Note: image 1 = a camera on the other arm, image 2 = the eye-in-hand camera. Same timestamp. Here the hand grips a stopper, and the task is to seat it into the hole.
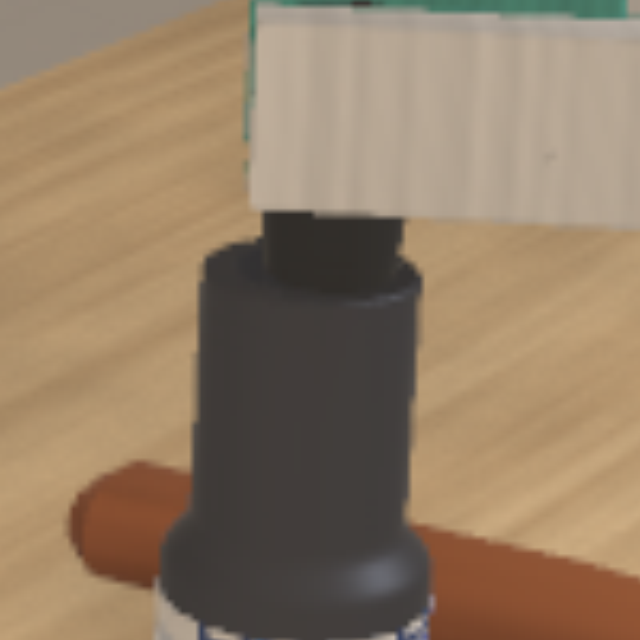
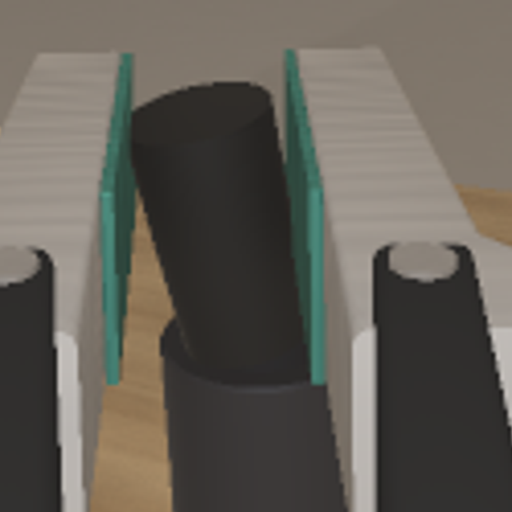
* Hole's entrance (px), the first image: (311, 268)
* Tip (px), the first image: (330, 263)
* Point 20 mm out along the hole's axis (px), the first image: (322, 65)
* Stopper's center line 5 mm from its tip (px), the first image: (333, 215)
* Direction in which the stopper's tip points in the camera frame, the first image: [-0.04, 0.93, 0.36]
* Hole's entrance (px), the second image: (262, 333)
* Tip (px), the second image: (246, 332)
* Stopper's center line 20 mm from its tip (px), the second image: (204, 149)
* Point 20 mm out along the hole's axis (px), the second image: (249, 148)
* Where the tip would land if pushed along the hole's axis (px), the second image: (247, 342)
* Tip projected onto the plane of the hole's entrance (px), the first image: (329, 274)

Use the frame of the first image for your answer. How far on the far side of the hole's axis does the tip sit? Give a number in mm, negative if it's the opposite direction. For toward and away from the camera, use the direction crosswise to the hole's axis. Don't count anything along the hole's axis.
-1.5

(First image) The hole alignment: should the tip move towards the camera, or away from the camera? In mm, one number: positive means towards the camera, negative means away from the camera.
-1.5

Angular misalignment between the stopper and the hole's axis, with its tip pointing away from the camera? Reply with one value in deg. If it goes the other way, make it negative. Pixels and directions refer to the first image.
+8

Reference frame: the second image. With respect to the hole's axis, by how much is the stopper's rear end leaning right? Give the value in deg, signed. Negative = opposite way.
-8
